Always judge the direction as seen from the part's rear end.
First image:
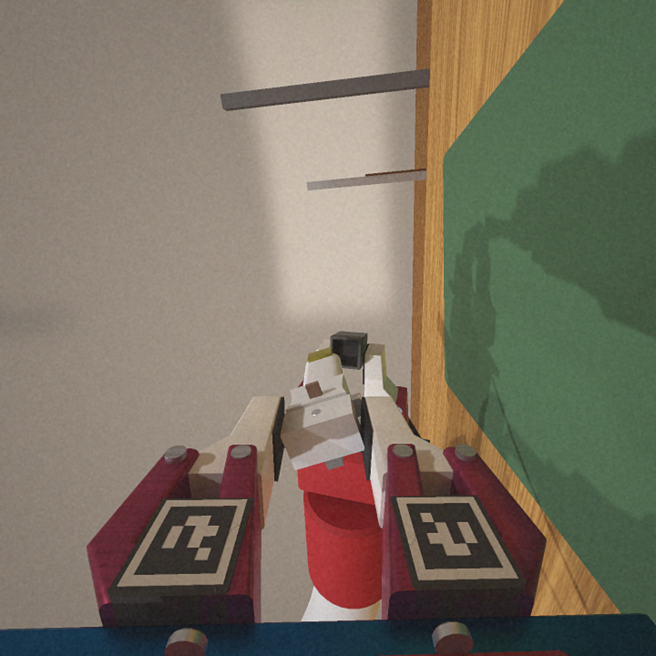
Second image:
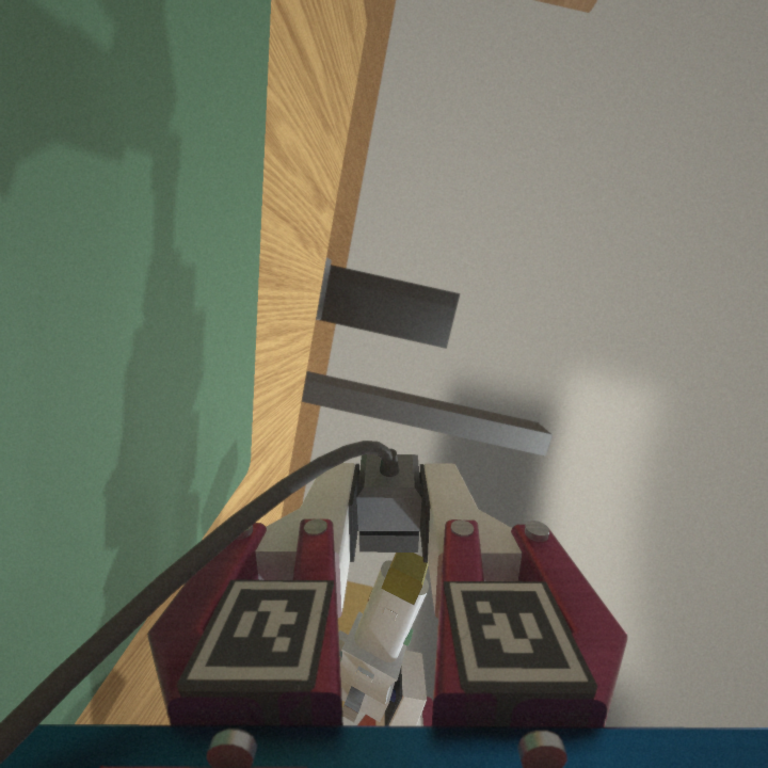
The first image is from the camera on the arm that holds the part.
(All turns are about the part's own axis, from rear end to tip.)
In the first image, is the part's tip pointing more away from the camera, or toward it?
away

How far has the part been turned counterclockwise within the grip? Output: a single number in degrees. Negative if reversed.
19
